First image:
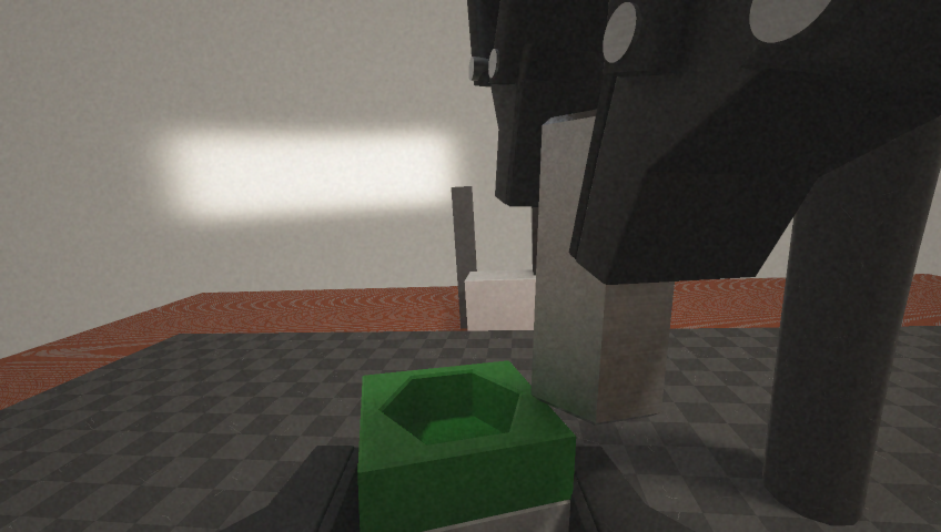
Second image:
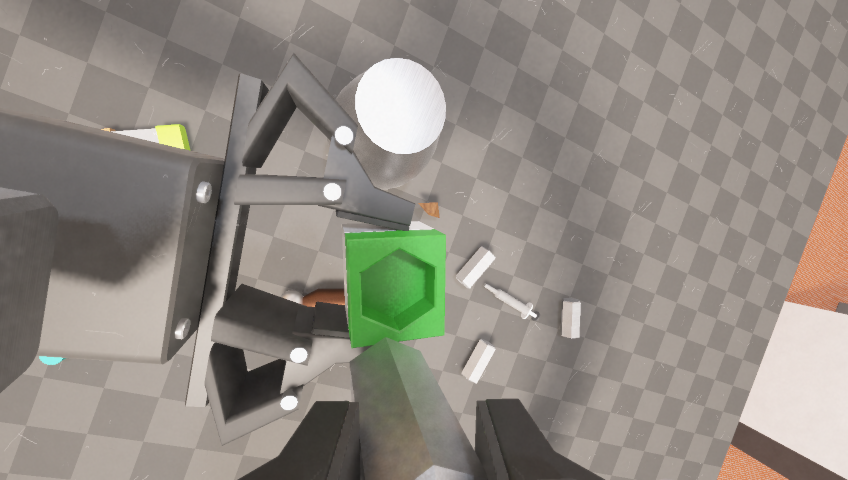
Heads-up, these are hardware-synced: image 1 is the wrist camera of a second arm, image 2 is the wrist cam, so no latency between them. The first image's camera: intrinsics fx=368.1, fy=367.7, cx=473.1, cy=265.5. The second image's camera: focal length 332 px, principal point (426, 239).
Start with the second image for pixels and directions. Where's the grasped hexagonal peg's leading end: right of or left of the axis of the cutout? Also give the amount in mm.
left, 12.4 mm
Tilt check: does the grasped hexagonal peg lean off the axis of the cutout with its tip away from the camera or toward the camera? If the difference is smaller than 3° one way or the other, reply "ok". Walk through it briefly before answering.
If it were straight, the grasped hexagonal peg would be seen about 34° from end-on
It's seen about 34° from end-on
Its rear end leans 34 - 34 = 0°
Final answer: ok
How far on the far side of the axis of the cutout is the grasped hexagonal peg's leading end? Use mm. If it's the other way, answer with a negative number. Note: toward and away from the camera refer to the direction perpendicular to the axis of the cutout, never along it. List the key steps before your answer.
The second image: tip at (385, 372), cutout at (399, 291)
The first image: tip at (591, 393), cutout at (454, 399)
Let g be the gap along the axis, d the offset away from the second image's camera, and s the offset to the right in the second image
s ≈ -12.4 mm
In the second image it looks 17.1 mm out along the axis: 0.39 g + 0.91 d + 0.16 s = 17.1
In the first image it looks 0.9 mm out along the axis: 0.87 g + 0.26 d + 0.41 s = 0.9
Solving: g = 0.7 mm, d = 20.7 mm
Final answer: 20.7
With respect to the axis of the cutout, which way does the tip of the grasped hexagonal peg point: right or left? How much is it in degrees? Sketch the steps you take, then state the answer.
Tip at (385, 372)
30 mm back along its center line: (411, 455)
If it were straight, that would be at (411, 455)
The difference has a component of 0.0 px right
At about 5.18 px/mm, that's 0.0 / 5.18 = 0.0 mm
Its rear end leans asin(0.0 / 30) = 0° that way
Final answer: 0°
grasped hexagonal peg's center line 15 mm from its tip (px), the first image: (596, 310)
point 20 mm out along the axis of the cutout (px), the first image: (454, 285)
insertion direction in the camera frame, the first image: [-0.01, 0.99, 0.16]
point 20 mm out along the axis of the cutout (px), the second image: (418, 321)
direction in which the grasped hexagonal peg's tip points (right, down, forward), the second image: [-0.29, -0.18, 0.94]
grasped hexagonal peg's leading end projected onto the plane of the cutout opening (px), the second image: (385, 371)
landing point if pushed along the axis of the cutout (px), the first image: (590, 395)
